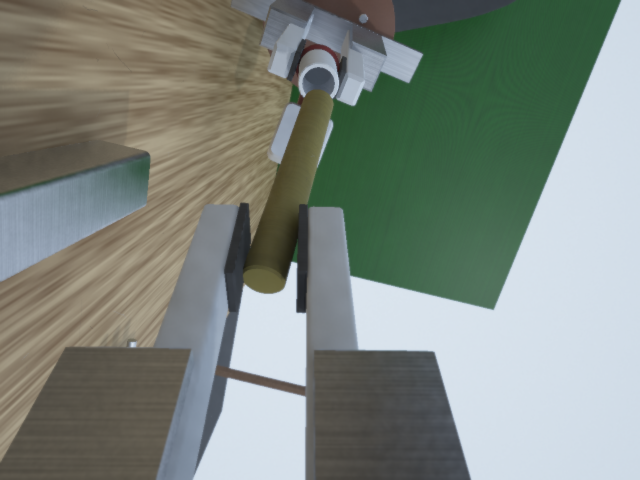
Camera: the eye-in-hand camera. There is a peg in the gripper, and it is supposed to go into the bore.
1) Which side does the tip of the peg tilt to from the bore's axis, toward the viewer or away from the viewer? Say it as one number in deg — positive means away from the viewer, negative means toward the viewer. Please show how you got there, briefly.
Tip at [318, 102]
50 mm back along its center line: [288, 198]
If it were straight, that would be at [321, 169]
The difference has a component of 30.5 px away from the viewer
At about 3.36 px/mm, that's 30.5 / 3.36 = 9.1 mm
Its tail end leans asin(9.1 / 50) = 10° that way, so its tip points toward the viewer
Answer: -10

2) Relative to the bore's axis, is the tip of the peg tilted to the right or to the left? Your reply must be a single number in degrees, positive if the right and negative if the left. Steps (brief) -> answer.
Tip at [318, 102]
50 mm back along its center line: [288, 198]
If it were straight, that would be at [321, 169]
The difference has a component of 35.9 px to the left
At about 3.82 px/mm, that's 35.9 / 3.82 = 9.4 mm
Its tail end leans asin(9.4 / 50) = 11° that way, so its tip points to the right
Answer: 11

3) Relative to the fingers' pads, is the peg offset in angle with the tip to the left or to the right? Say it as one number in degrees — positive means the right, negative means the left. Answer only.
10

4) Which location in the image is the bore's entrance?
[318, 84]

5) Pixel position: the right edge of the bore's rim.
[334, 83]

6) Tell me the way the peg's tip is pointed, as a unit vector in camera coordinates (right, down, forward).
[0.16, -0.73, 0.67]

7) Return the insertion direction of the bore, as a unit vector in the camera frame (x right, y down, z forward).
[-0.02, -0.59, 0.81]

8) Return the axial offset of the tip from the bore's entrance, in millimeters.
20.4 mm

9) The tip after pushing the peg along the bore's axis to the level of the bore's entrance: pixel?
[317, 84]
